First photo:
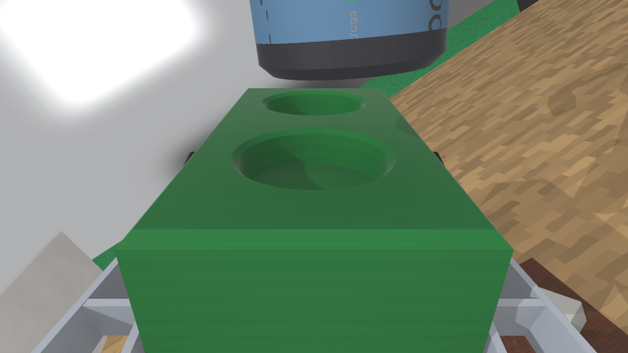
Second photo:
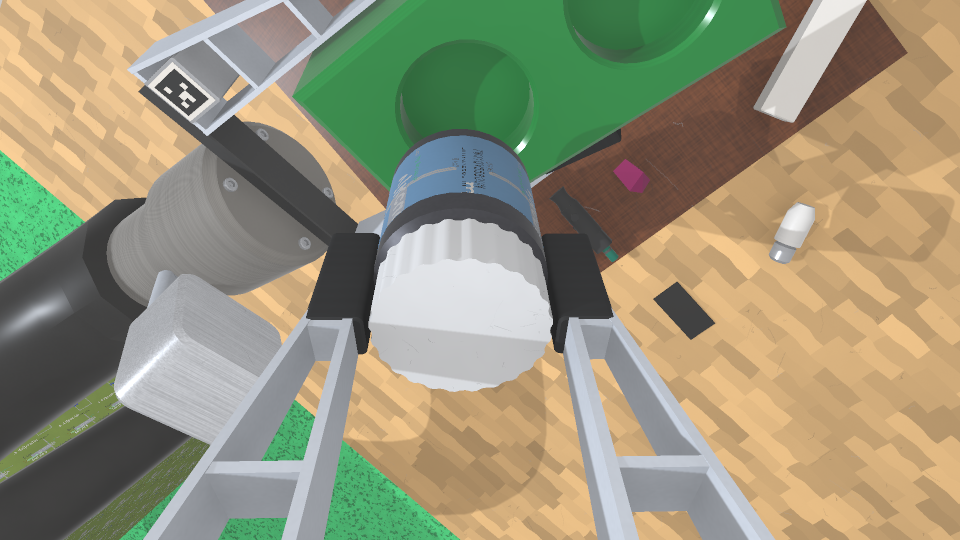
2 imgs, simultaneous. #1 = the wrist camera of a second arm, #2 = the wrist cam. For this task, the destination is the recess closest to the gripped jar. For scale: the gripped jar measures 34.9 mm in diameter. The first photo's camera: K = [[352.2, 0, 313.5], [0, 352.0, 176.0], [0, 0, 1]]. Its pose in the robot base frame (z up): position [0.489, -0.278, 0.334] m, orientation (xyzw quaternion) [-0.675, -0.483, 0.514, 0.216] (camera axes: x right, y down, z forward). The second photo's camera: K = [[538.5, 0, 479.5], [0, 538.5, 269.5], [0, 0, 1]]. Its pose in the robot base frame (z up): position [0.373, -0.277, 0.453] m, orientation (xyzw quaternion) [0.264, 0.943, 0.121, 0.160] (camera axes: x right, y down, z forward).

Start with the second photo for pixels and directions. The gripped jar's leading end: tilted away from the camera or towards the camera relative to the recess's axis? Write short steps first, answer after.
Leading end at (461, 190)
50 mm back along its center line: (461, 326)
If it were straight, that would be at (468, 342)
The difference has a component of 15.0 px towards the camera
At about 3.54 px/mm, that's 15.0 / 3.54 = 4.2 mm
Its tail end leans asin(4.2 / 50) = 5° that way, so its leading end points away from the camera
So: away

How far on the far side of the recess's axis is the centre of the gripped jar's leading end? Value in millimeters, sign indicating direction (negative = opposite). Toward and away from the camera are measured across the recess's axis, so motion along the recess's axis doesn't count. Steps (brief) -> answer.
The second photo: leading end at (461, 190), recess at (467, 113)
The first photo: leading end at (349, 66), recess at (313, 152)
Let g be the gap along the axis, d the offset away from the second photo's camera, and s the offset to the right in the second photo
s ≈ -2.9 mm
In the second photo it looks 18.8 mm out along the axis: 0.45 g + 0.89 d + 0.02 s = 18.8
In the first photo it looks 16.7 mm out along the axis: 0.93 g - 0.2 d + 0.31 s = 16.7
Solving: g = 21.2 mm, d = 10.5 mm
So: 10.5

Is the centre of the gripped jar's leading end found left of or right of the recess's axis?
left

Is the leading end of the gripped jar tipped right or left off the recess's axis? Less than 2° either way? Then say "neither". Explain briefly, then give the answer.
Leading end at (461, 190)
50 mm back along its center line: (461, 326)
If it were straight, that would be at (468, 342)
The difference has a component of 5.8 px left
At about 5.41 px/mm, that's 5.8 / 5.41 = 1.1 mm
Its tail end leans asin(1.1 / 50) = 1° that way, so its leading end points right
So: neither
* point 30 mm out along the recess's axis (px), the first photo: (313, 16)
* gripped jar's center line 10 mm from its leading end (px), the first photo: (347, 10)
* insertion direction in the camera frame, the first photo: [0.00, 0.90, 0.43]
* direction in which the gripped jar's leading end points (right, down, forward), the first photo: [0.08, 0.91, 0.40]
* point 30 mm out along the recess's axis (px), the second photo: (472, 173)
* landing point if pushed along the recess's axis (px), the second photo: (459, 147)
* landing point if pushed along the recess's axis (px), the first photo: (345, 166)
